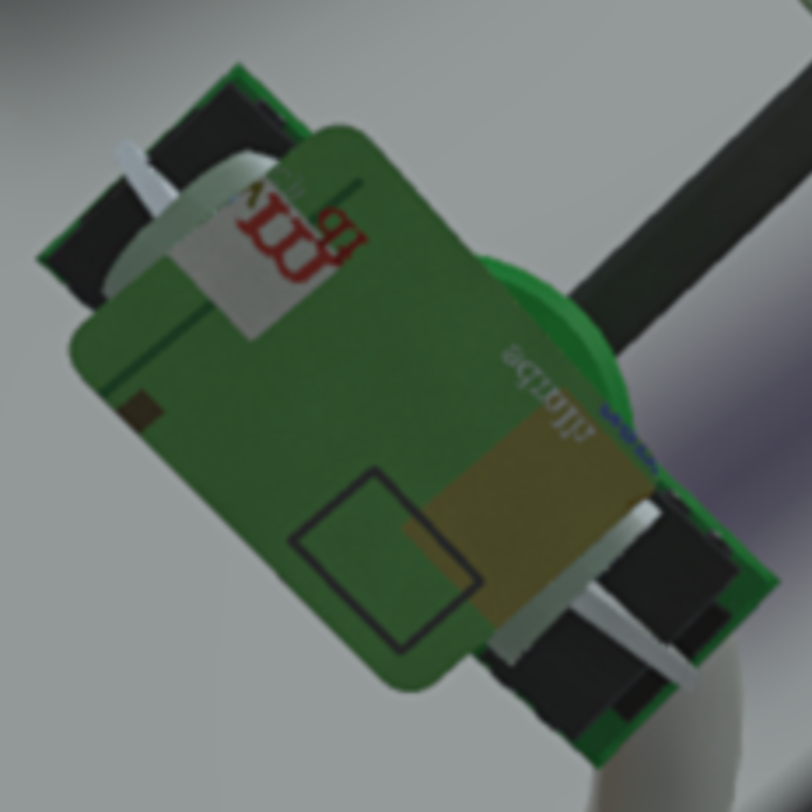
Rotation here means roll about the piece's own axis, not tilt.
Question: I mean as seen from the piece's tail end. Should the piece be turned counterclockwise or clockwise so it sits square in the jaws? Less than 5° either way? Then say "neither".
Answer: neither

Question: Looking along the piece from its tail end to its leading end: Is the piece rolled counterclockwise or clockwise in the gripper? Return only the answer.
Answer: counterclockwise

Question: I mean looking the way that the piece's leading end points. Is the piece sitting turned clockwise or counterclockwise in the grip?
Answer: counterclockwise

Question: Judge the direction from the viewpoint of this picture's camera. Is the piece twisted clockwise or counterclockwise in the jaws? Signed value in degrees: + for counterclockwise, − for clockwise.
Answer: -4
